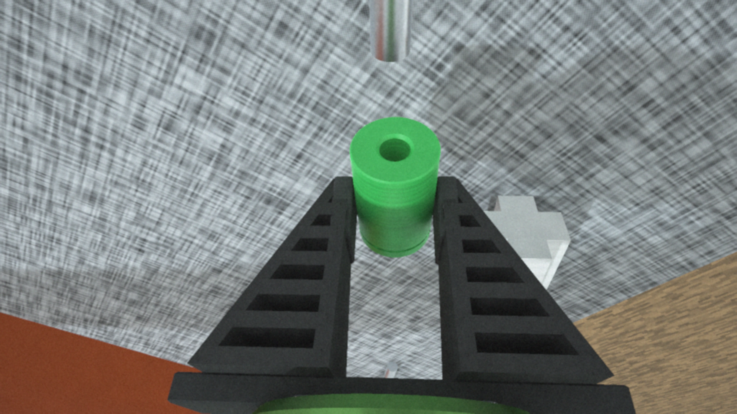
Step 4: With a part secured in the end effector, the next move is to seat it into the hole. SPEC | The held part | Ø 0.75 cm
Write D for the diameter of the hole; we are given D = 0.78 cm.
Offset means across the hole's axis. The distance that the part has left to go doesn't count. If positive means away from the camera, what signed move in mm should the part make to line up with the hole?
+1.1 mm
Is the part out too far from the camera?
No
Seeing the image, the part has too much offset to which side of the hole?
The left
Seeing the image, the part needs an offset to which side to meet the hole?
The right
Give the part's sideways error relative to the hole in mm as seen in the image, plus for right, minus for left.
-0.9 mm
